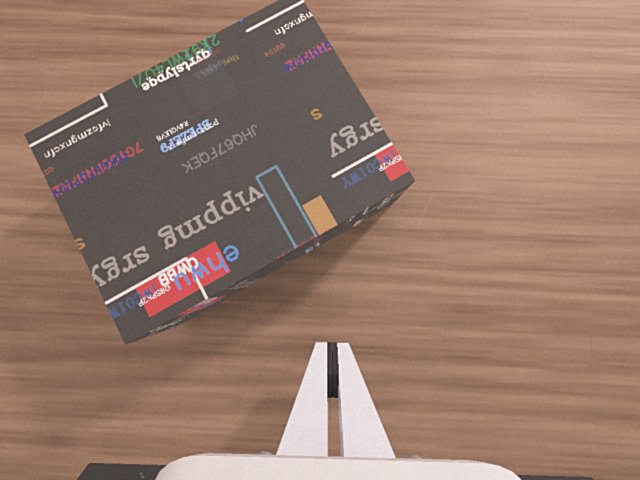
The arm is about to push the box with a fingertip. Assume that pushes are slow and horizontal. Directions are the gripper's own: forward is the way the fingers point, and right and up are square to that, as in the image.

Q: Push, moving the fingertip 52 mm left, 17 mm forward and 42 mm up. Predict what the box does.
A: It slides, and turns clockwise by about 15° (seen from above).
